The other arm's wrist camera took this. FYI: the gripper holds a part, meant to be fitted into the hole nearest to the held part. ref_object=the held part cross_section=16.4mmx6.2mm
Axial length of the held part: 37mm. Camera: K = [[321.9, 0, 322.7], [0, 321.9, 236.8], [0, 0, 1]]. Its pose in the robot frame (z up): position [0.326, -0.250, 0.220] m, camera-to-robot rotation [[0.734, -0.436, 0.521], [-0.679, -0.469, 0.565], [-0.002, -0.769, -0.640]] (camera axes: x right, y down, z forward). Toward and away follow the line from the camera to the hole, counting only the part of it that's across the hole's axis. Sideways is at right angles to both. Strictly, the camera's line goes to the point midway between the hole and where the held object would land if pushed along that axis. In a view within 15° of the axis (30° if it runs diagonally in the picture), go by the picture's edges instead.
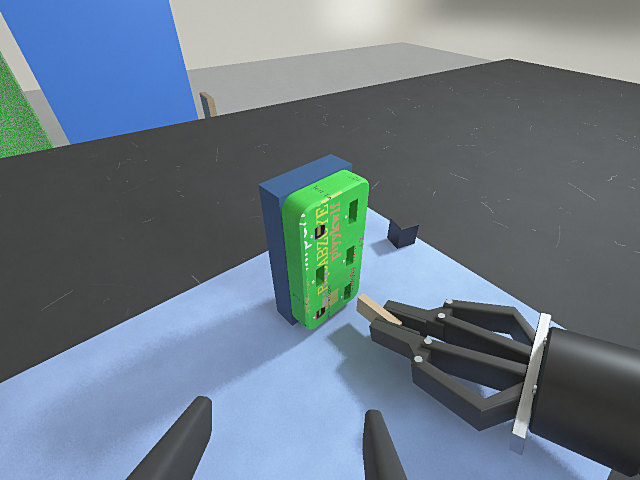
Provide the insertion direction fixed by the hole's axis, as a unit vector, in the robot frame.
[0.00, 1.00, 0.00]
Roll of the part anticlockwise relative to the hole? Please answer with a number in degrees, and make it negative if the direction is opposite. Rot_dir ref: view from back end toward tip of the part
0
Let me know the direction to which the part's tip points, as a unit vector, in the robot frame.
[0.00, 1.00, 0.00]
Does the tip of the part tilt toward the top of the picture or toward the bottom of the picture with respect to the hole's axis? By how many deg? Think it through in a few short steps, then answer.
Tip at [359, 301]
20 mm back along its center line: [379, 317]
If it were straight, that would be at [379, 317]
The difference has a component of 0.0 px toward the bottom of the picture
At about 1.35 px/mm, that's 0.0 / 1.35 = 0.0 mm
Its back end leans asin(0.0 / 20) = 0° that way
Answer: 0°
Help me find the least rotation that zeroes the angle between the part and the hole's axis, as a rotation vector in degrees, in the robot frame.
[0, 0, 0]
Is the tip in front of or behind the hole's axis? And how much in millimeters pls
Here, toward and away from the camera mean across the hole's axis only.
behind, 1.5 mm
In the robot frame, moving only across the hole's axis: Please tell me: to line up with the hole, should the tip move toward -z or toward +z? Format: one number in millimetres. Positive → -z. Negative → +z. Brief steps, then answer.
Move toward the bottom of the picture ≈ 0.0 mm, along [-0.84, 0.00, -0.55]
Move away from the viewer ≈ -1.5 mm, along [0.55, 0.00, -0.84]
z: 0.0 × -0.55 + -1.5 × -0.84 = 1.3 mm
Answer: -1.3
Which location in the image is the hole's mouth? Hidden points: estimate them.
[347, 292]
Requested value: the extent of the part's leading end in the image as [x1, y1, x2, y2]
[356, 292, 363, 310]
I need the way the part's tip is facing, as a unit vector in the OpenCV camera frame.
[-0.68, -0.47, 0.57]
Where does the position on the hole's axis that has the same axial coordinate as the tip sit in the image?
[358, 301]
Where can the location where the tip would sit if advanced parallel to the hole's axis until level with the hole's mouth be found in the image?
[348, 292]
